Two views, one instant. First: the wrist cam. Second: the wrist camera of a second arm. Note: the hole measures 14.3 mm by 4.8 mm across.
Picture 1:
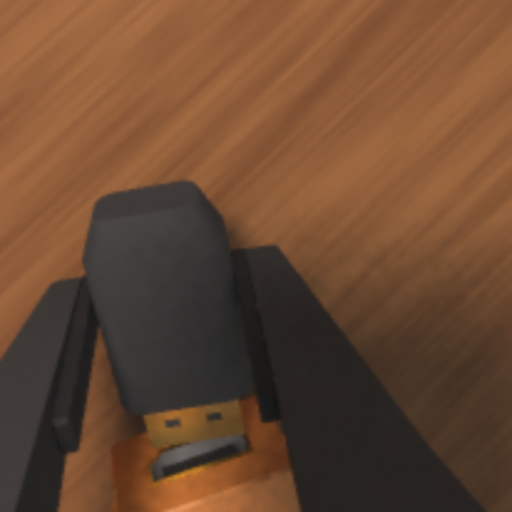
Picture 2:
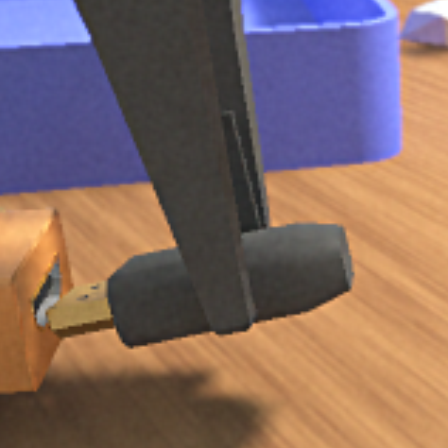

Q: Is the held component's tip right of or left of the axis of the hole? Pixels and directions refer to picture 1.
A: Right
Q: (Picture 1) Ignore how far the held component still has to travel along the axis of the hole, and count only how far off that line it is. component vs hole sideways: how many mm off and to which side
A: 1 mm, right
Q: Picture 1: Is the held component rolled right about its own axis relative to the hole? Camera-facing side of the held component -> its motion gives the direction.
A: No
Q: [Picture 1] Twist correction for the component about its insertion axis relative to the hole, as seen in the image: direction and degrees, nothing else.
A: counterclockwise 12°
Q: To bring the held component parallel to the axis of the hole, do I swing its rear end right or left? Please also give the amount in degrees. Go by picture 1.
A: 0°
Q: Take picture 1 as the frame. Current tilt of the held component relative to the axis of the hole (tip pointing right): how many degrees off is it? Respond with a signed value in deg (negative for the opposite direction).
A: 0
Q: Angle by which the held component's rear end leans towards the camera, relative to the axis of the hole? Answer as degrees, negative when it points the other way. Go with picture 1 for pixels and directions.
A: 10
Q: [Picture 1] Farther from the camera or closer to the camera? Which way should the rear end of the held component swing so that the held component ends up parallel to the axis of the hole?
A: Farther
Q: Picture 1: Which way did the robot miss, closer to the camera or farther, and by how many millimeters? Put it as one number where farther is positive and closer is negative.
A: +2 mm
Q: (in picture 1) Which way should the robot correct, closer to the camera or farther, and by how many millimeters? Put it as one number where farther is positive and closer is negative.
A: -2 mm
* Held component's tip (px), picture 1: [197, 429]
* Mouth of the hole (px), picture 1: [197, 453]
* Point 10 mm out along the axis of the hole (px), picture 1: [183, 391]
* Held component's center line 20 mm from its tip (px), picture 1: [172, 320]
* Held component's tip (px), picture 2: [64, 314]
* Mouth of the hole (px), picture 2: [48, 295]
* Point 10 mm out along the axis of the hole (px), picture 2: [123, 292]
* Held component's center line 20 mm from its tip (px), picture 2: [207, 285]
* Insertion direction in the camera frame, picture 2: [-1.00, 0.05, -0.06]
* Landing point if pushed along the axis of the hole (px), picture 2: [50, 314]
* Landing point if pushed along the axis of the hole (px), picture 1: [200, 440]
